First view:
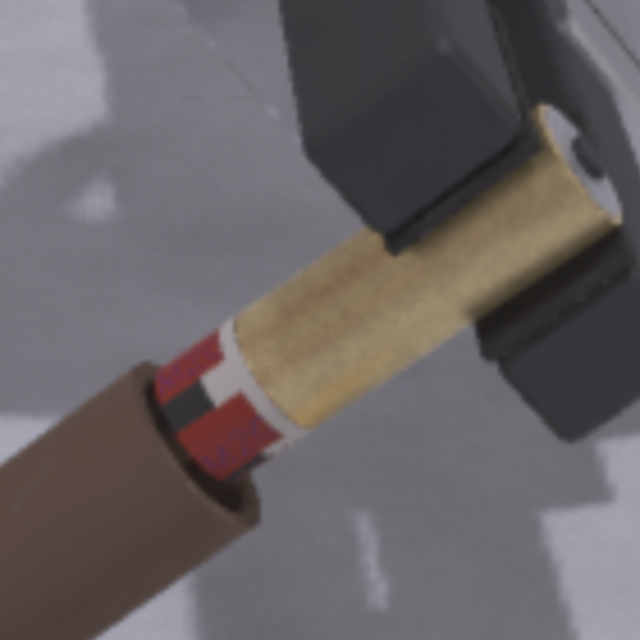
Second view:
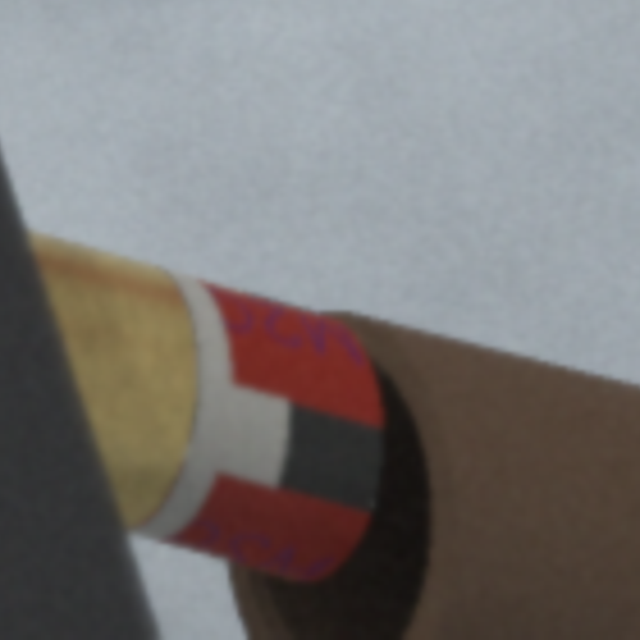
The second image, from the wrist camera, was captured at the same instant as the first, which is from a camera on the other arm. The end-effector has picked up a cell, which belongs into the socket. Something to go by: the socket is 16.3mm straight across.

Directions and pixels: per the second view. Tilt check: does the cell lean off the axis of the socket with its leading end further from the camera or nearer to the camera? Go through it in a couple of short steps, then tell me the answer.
If it were straight, the cell would be seen about 57° from end-on
It's seen about 59° from end-on
Its tail end leans 59 - 57 = 2° further from the camera, so its leading end points nearer to the camera
=> Nearer
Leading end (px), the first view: (196, 426)
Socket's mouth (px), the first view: (198, 444)
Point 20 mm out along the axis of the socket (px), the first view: (345, 338)
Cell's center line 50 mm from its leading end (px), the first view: (583, 161)
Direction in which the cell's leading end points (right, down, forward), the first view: [-0.80, 0.50, 0.33]
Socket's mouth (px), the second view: (329, 507)
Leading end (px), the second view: (312, 445)
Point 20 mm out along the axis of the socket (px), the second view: (0, 427)
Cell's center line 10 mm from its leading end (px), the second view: (146, 398)
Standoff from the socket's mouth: 1.9 mm
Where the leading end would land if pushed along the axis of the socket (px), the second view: (342, 452)
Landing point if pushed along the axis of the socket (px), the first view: (182, 436)
